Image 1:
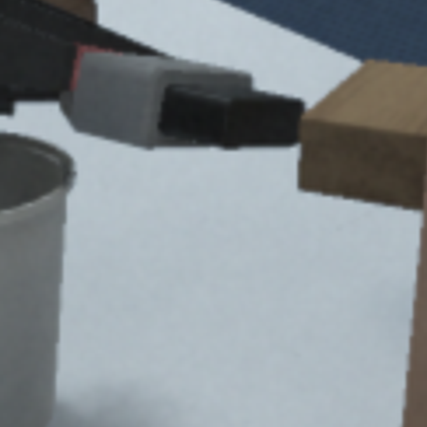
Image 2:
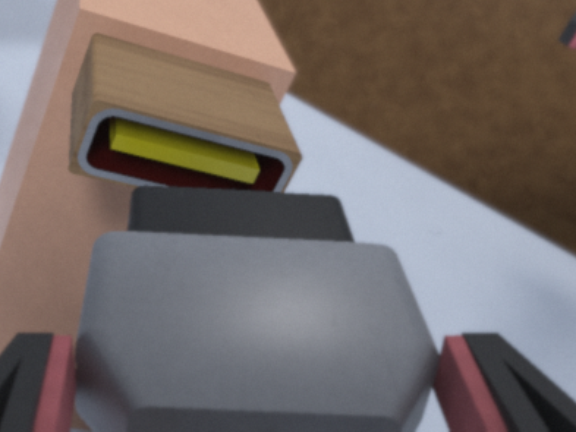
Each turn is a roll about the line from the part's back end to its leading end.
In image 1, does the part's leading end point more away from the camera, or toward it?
toward
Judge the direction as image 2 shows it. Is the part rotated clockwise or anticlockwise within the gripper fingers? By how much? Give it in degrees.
3° clockwise
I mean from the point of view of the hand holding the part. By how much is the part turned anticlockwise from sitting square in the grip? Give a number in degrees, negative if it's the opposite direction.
-3
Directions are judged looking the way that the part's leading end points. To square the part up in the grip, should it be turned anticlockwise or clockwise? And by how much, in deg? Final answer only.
3° anticlockwise
